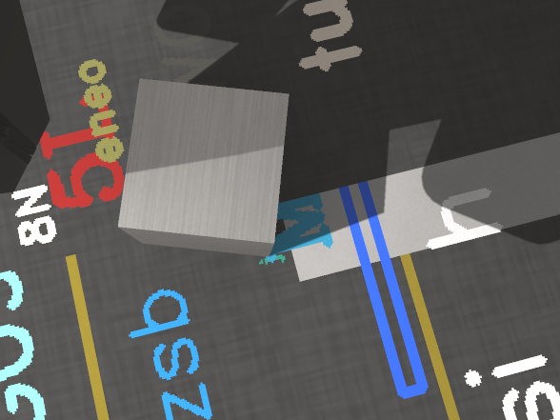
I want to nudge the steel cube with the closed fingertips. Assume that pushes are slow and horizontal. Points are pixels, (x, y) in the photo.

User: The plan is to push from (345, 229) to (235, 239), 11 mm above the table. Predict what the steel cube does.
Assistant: It slides, and turns clockwise by about 20° (seen from above).
